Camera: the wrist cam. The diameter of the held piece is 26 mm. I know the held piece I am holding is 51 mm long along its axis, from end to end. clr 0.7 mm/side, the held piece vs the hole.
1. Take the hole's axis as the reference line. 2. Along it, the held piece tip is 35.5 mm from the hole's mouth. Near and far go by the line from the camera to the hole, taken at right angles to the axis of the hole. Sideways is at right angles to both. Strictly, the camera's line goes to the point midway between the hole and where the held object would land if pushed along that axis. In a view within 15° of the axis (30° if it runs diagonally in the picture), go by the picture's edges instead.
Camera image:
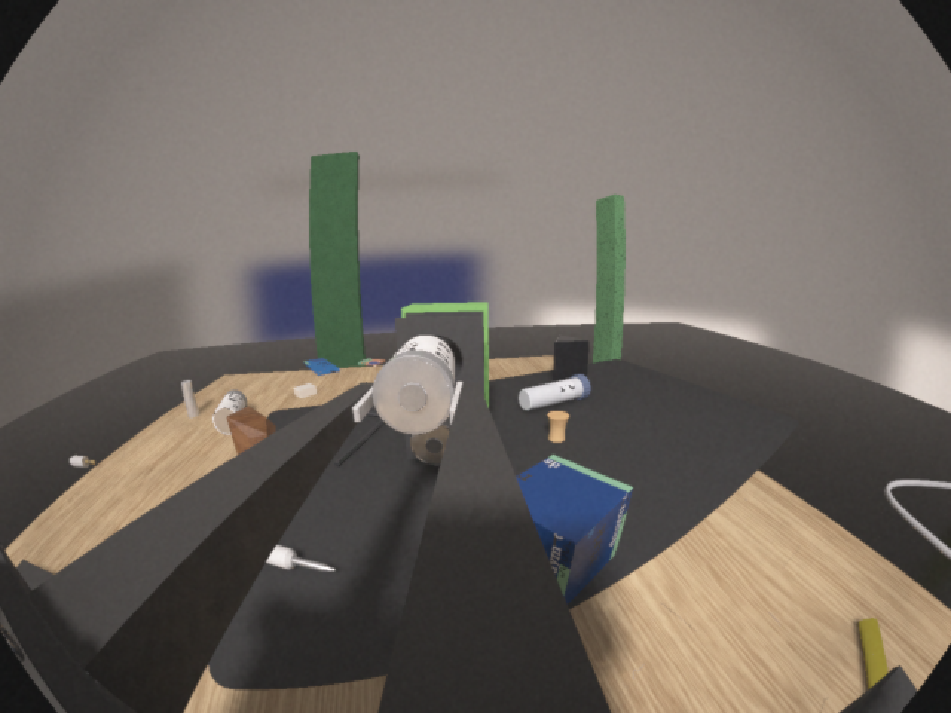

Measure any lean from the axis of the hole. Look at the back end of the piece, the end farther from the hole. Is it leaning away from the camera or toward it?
Toward it

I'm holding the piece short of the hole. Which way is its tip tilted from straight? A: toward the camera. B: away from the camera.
B

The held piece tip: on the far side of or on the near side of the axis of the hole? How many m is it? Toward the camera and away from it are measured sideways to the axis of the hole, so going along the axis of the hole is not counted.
0.0073 m to the near side
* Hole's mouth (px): (437, 361)
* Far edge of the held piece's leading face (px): (412, 387)
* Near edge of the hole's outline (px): (449, 341)
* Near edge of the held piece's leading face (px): (440, 339)
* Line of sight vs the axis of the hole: 17.1°
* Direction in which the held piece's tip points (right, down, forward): [-0.07, -0.19, 0.98]
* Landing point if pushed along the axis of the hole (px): (437, 346)
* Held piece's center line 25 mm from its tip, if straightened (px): (414, 381)
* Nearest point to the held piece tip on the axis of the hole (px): (426, 381)
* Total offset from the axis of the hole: 0.0085 m
